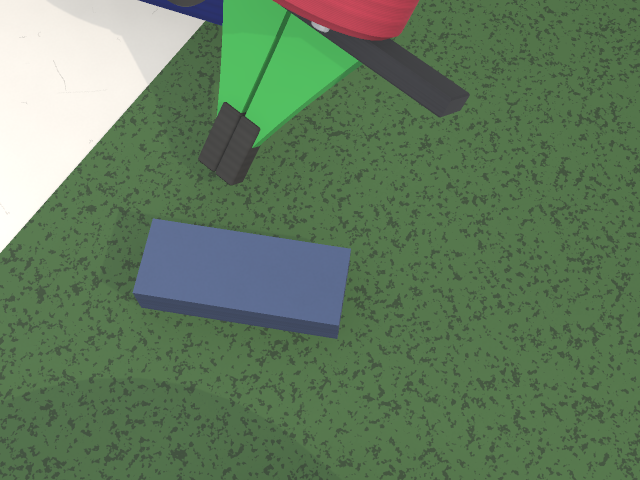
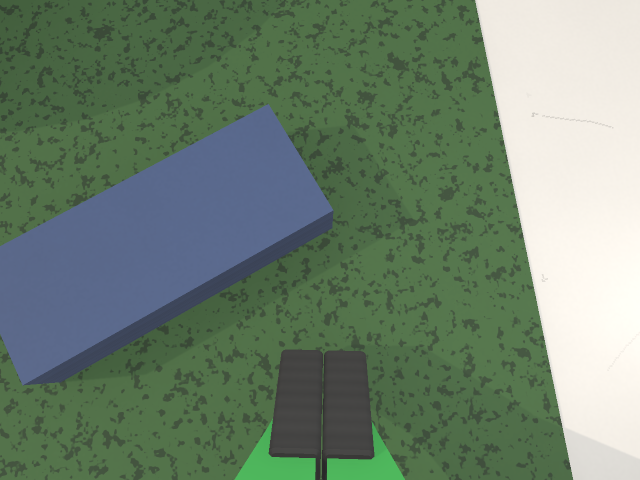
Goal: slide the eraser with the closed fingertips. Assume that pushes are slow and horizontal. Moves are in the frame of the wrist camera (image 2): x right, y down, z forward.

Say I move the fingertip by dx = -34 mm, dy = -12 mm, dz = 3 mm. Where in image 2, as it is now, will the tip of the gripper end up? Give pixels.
(138, 294)

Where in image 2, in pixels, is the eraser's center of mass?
(163, 244)

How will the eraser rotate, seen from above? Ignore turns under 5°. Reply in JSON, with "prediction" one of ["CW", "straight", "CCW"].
{"prediction": "CW"}
